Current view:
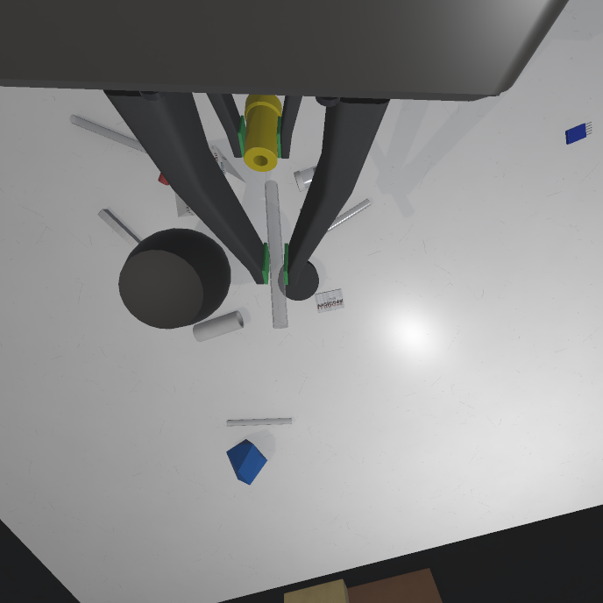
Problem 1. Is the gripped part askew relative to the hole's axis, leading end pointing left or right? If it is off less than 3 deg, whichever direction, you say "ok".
Left
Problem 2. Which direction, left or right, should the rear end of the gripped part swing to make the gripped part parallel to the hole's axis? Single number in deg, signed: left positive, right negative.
6
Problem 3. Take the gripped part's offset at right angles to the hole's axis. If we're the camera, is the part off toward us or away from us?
away from us
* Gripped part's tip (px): (271, 184)
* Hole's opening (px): (260, 160)
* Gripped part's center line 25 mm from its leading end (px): (273, 221)
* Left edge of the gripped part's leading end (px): (264, 184)
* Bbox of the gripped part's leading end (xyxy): [264, 180, 277, 188]
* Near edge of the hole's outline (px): (260, 155)
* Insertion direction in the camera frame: [0.01, -0.96, 0.27]
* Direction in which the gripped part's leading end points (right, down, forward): [-0.09, -0.96, 0.27]
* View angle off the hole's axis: 50 deg
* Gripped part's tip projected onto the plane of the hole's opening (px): (272, 166)
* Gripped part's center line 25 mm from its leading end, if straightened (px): (269, 221)
